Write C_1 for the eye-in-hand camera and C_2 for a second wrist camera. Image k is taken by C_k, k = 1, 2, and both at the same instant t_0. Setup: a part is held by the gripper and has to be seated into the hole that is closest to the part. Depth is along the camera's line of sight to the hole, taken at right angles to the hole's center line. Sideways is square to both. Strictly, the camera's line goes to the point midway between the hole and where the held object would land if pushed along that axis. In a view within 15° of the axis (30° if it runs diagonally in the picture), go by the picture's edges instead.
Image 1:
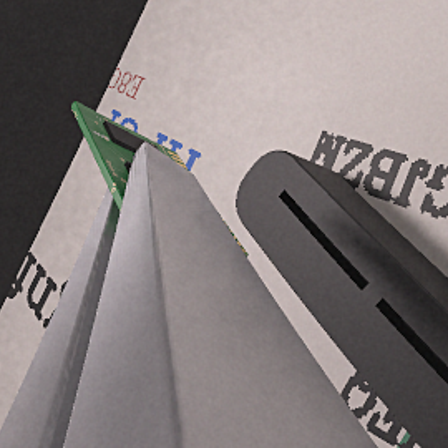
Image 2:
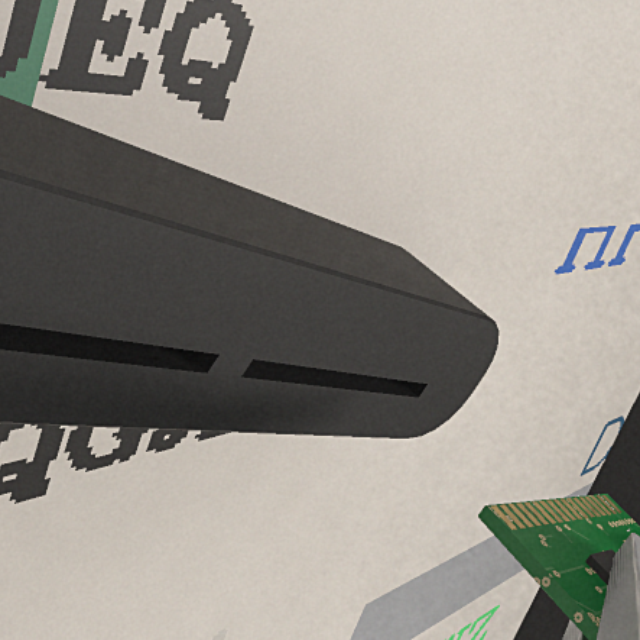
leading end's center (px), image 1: (207, 202)
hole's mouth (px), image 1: (320, 237)
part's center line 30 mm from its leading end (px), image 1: (97, 154)
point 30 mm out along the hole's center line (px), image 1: (235, 214)
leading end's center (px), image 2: (550, 502)
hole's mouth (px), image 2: (347, 381)
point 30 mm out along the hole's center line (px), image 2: (503, 528)
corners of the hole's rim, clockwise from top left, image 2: (253, 359), (427, 384), (418, 397), (240, 377)
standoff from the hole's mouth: 30 mm
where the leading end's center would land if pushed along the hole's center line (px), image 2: (397, 365)
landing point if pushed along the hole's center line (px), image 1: (293, 226)

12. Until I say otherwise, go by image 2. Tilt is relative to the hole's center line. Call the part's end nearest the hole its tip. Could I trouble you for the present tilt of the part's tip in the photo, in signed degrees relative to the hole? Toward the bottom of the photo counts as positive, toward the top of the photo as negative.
-3.8°

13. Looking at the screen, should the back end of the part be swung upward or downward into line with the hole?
upward

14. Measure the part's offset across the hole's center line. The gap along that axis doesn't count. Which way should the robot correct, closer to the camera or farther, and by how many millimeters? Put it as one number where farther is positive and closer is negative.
-7 mm

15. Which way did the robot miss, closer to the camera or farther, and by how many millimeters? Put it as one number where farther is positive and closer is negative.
+7 mm

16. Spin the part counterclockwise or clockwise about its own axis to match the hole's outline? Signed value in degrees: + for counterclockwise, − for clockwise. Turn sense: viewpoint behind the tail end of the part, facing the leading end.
0.0

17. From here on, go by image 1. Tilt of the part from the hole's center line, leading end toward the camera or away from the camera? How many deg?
away, 1.8°

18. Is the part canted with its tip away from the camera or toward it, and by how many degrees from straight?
Tip away from the camera, 1.8°
